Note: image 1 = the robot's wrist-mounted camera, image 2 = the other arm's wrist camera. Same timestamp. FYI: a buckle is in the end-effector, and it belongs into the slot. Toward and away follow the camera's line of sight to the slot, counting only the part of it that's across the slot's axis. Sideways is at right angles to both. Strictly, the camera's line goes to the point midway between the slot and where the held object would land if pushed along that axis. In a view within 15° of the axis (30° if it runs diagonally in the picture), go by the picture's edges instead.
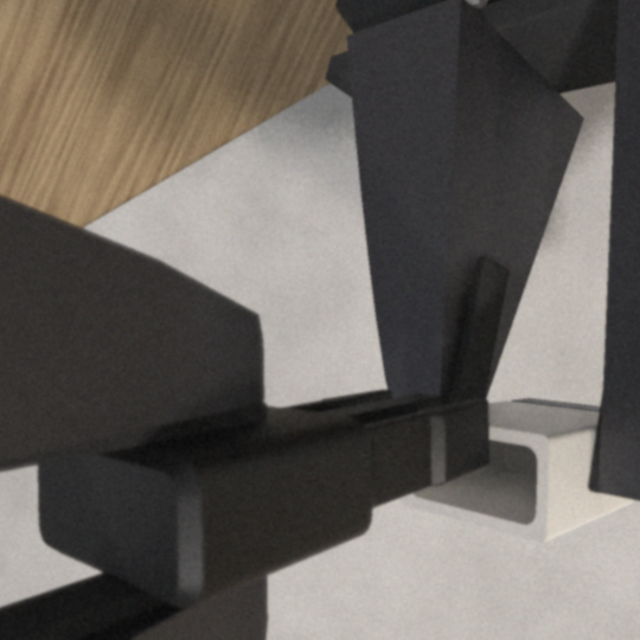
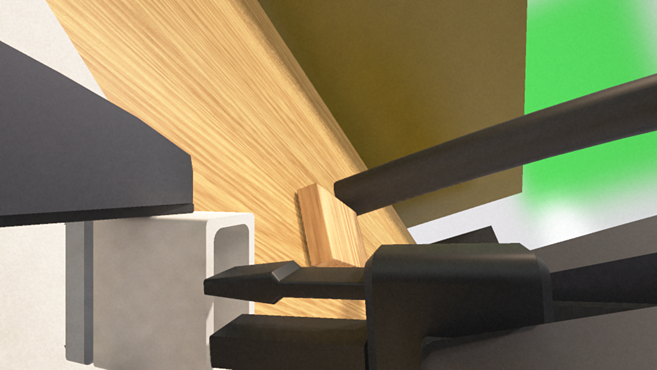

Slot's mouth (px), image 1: (468, 473)
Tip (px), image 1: (432, 424)
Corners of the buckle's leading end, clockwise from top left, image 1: (381, 388), (488, 399), (489, 465), (381, 447)
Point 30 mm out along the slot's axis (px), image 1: (227, 535)
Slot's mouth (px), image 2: (232, 294)
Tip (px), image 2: (224, 338)
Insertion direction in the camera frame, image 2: [-0.94, 0.00, 0.34]
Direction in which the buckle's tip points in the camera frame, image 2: [-0.96, 0.06, 0.28]
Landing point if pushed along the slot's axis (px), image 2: (207, 335)
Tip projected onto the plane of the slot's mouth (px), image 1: (447, 422)

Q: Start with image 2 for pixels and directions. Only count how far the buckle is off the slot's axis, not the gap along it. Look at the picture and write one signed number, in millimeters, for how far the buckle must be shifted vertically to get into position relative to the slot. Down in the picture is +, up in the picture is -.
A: -6 mm

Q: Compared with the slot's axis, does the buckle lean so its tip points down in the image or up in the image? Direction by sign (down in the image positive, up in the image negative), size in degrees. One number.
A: 4

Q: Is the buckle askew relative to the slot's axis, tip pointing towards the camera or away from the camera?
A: Towards

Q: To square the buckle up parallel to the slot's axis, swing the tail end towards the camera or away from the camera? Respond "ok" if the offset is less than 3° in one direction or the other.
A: ok

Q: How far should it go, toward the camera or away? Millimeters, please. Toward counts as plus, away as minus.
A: -4 mm

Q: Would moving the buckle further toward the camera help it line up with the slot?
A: No
